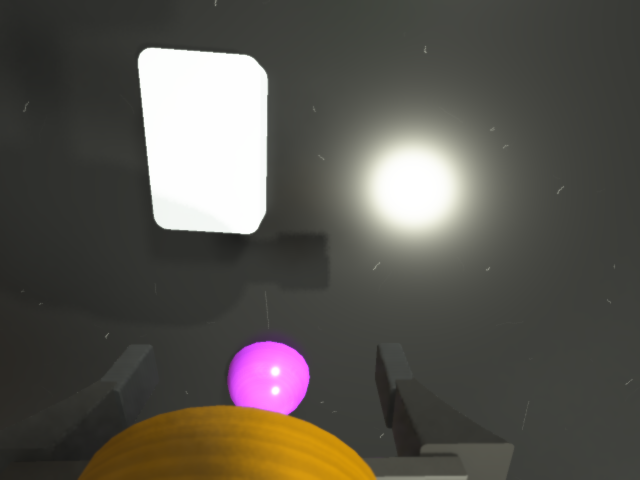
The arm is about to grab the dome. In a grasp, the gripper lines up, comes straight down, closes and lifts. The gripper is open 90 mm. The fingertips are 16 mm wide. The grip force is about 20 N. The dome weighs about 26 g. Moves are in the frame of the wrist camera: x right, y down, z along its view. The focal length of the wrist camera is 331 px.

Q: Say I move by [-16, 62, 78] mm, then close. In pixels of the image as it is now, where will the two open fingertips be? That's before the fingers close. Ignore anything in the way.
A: [192, 413] and [331, 412]

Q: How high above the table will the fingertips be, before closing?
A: 18 mm

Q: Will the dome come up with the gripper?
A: No.

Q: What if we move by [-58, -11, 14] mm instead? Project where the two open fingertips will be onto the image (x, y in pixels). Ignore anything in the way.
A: [43, 326] and [243, 325]

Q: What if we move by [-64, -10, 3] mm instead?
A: [7, 337] and [223, 336]
